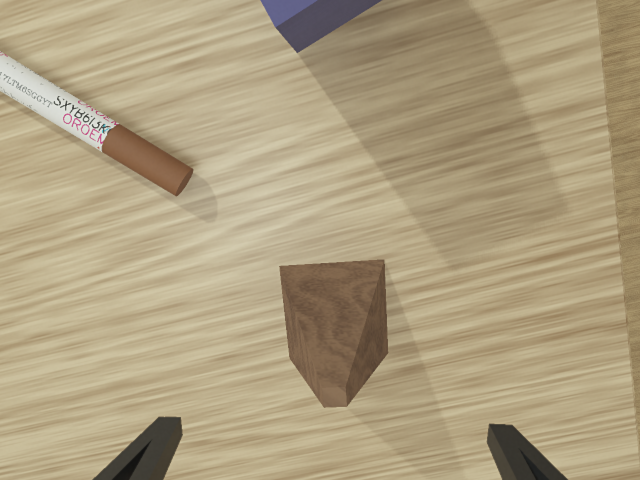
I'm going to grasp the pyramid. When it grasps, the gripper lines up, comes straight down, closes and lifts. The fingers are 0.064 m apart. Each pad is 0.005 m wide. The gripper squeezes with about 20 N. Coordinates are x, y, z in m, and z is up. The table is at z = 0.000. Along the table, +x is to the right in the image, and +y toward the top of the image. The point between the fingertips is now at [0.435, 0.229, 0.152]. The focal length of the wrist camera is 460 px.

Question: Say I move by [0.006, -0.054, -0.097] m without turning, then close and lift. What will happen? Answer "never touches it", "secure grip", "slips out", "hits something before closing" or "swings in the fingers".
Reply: secure grip
